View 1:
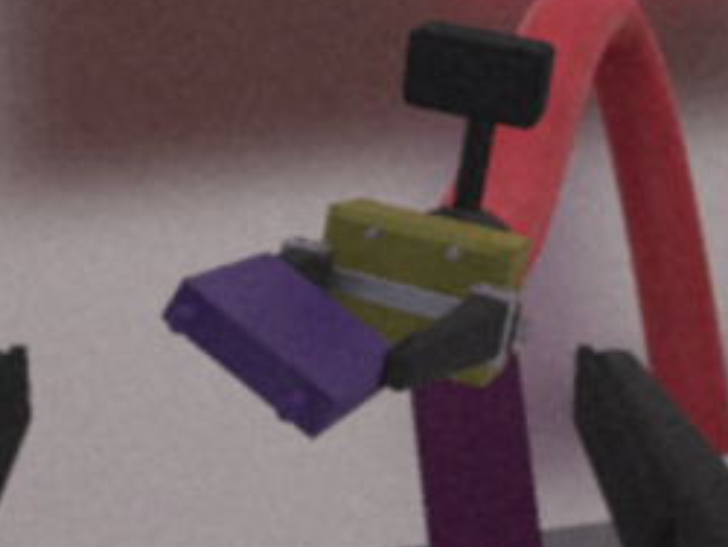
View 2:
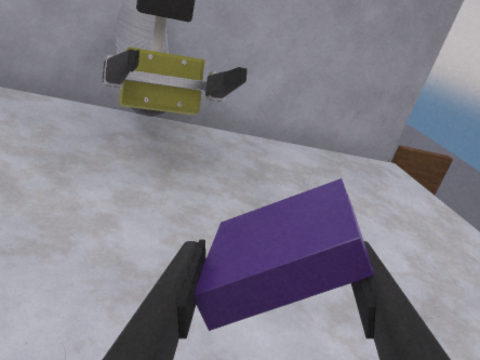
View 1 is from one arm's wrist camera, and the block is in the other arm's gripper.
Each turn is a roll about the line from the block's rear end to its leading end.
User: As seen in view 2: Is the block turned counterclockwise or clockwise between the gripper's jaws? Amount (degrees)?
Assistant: 22 deg counterclockwise

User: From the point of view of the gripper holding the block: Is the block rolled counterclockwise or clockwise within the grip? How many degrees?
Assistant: 22 deg counterclockwise
